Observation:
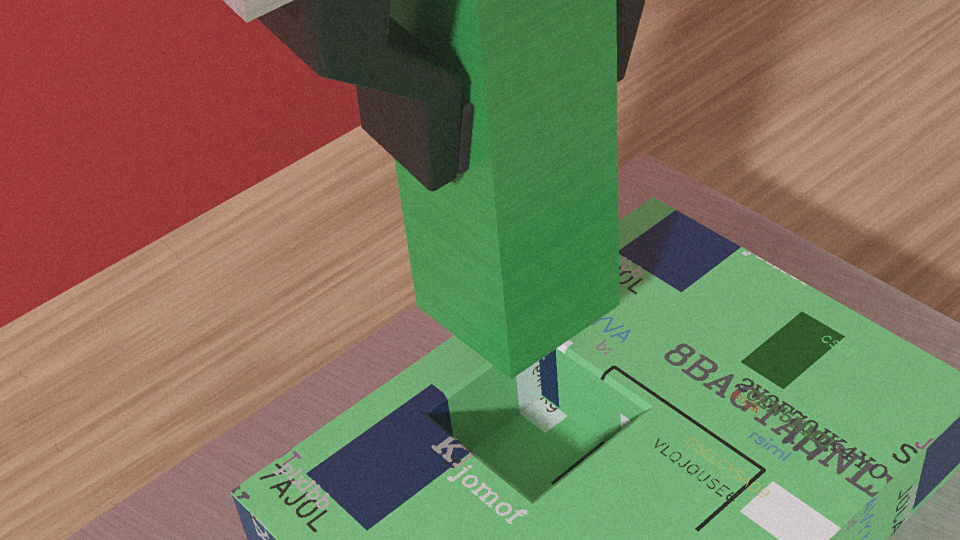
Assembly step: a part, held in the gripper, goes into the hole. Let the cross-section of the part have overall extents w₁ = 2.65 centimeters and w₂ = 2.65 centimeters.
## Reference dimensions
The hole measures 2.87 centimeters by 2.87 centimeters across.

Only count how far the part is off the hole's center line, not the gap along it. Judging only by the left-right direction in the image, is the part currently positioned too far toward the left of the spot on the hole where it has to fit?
Yes

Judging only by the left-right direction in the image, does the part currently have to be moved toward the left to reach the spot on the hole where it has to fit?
No

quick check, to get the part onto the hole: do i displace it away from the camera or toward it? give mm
toward the camera, 12 mm

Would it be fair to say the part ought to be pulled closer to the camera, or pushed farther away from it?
pulled

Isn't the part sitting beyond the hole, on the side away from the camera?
Yes
